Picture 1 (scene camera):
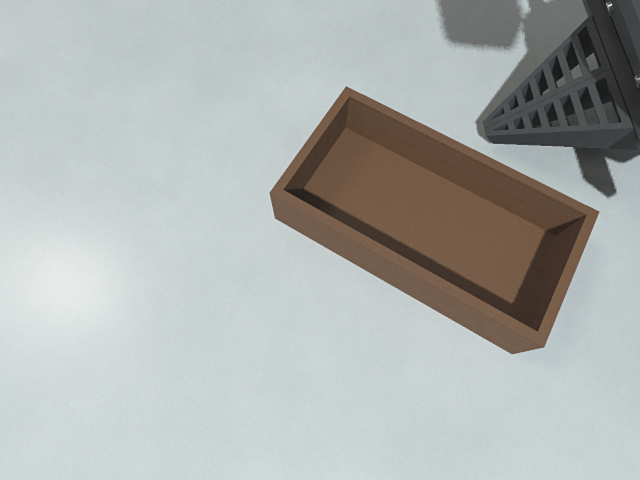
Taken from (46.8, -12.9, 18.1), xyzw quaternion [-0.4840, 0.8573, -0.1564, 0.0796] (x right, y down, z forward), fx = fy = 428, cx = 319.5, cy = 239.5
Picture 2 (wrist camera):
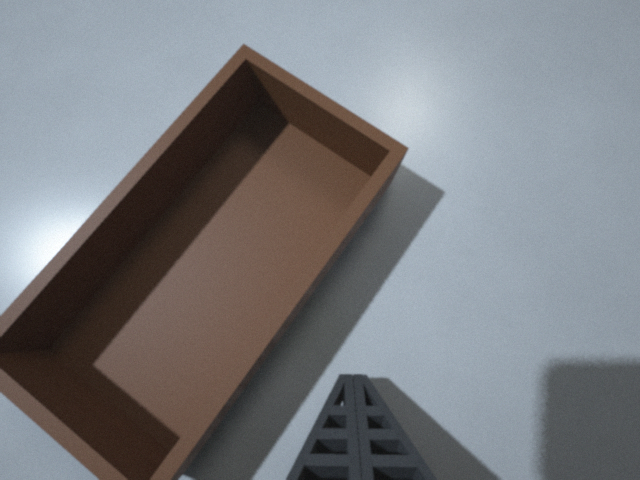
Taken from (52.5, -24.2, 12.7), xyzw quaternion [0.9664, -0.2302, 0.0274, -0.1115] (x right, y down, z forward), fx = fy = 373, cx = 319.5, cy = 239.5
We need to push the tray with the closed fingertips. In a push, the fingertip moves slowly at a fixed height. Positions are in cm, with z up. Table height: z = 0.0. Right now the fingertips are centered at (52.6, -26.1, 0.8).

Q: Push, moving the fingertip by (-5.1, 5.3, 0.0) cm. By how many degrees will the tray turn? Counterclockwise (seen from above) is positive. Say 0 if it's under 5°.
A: -40
